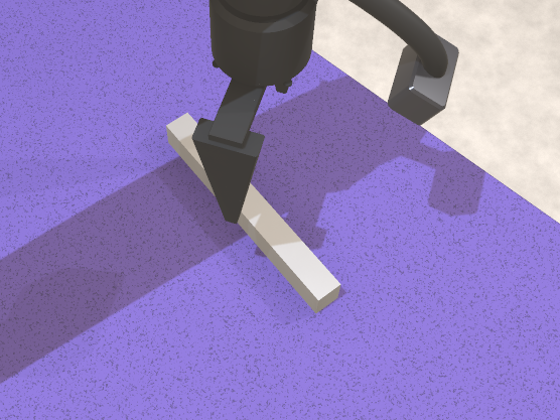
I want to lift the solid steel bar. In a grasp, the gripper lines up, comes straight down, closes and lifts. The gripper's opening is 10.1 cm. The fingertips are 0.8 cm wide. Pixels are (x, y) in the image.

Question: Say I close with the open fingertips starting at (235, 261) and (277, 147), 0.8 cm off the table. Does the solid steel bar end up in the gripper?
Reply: No.
